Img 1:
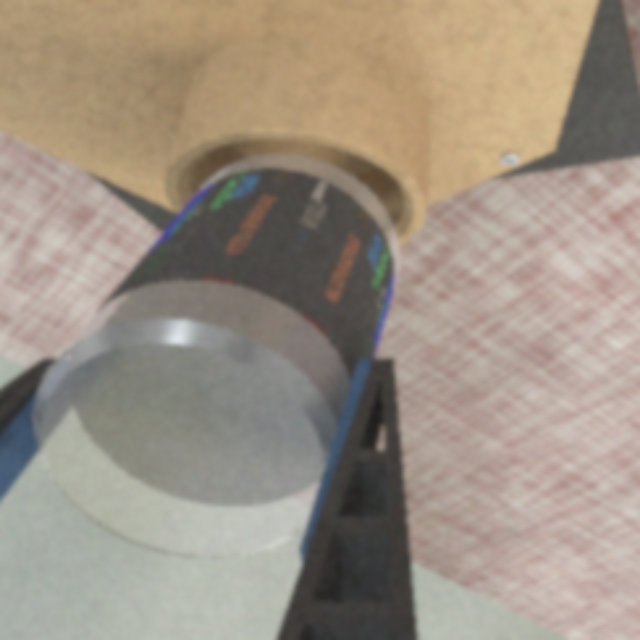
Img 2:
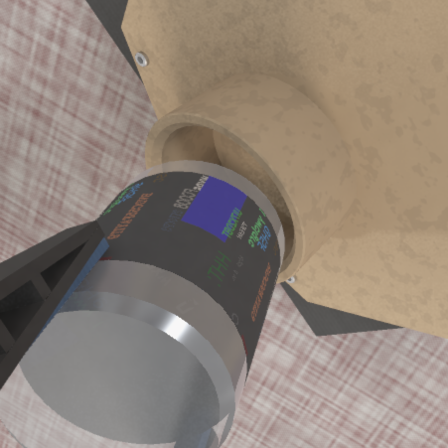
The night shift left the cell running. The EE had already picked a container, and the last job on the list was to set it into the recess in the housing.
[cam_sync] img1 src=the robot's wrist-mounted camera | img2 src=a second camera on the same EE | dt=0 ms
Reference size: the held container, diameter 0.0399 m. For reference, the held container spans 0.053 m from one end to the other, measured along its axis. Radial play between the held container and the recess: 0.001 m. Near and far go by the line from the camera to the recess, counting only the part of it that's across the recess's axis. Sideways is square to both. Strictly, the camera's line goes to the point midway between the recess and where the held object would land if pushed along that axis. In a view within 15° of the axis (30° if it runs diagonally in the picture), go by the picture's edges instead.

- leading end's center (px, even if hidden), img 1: [295, 246]
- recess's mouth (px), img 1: [298, 206]
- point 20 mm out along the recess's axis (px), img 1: [282, 299]
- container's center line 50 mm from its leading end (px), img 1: [193, 438]
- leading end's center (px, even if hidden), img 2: [200, 234]
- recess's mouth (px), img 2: [220, 204]
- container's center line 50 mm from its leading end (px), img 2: [115, 388]
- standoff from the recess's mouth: 10.5 mm
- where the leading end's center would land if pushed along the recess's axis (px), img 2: [230, 209]
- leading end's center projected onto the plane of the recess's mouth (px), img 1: [303, 198]
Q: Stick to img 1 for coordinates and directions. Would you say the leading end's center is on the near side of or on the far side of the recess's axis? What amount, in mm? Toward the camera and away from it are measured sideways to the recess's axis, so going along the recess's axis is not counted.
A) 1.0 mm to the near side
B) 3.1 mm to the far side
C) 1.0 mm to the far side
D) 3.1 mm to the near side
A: D
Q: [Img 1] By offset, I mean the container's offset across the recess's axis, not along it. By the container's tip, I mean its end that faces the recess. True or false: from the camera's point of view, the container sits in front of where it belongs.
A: True
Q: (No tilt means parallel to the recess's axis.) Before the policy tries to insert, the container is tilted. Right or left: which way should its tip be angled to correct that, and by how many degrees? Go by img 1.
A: Left, 10 degrees
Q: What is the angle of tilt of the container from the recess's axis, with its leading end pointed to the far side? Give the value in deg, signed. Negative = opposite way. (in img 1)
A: 29
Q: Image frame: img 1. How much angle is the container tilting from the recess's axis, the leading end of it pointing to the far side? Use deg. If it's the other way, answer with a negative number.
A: 29
